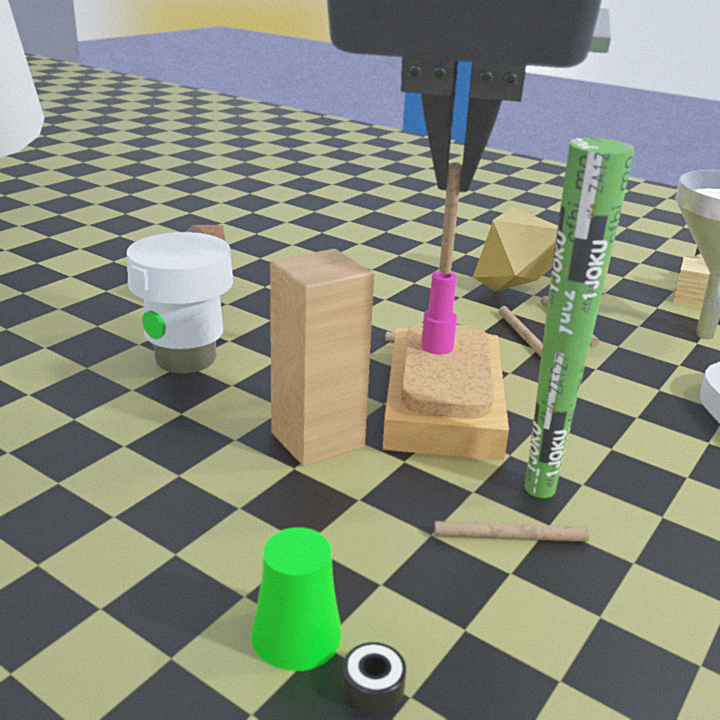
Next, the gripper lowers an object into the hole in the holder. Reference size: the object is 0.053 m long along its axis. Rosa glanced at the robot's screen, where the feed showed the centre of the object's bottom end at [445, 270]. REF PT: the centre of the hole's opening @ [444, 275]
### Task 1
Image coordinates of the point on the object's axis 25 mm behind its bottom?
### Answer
[449, 224]

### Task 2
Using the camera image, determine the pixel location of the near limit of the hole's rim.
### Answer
[444, 278]

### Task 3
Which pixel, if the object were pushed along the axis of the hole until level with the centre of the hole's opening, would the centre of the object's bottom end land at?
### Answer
[444, 277]

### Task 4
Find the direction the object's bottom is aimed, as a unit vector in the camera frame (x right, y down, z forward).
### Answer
[0.01, 0.66, 0.75]

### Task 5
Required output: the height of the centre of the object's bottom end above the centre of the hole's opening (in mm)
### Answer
3.3

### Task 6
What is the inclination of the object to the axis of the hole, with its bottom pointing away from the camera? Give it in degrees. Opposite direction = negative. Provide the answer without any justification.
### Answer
21

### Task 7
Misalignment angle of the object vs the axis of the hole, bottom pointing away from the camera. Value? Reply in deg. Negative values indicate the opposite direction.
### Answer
21

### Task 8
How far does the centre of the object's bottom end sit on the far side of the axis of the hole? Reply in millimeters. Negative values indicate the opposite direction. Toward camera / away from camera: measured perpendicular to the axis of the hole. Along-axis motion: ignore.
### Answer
-2.2

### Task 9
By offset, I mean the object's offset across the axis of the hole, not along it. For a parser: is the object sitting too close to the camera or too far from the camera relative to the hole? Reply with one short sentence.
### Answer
It is too close to the camera.

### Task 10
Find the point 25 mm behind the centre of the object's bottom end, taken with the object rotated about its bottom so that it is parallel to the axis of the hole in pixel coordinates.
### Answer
[450, 213]

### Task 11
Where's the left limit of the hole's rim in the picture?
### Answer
[436, 274]

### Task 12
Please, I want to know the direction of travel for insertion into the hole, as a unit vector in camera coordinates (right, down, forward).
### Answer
[-0.04, 0.88, 0.47]
